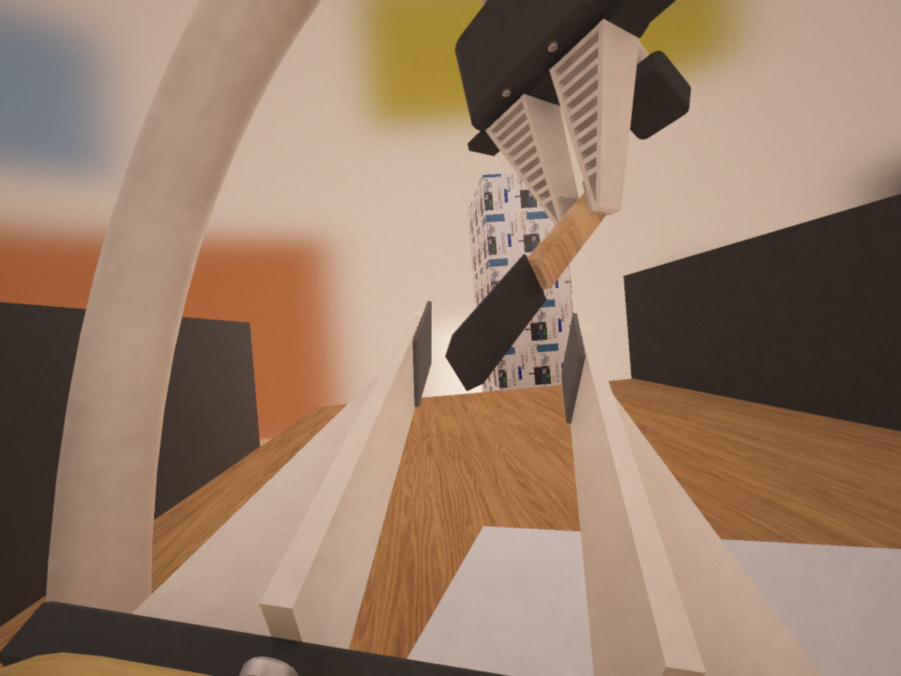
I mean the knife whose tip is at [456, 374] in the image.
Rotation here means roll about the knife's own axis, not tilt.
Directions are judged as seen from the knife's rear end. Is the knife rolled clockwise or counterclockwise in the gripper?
counterclockwise
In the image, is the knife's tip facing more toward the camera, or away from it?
toward
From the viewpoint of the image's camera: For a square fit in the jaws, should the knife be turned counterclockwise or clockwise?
counterclockwise
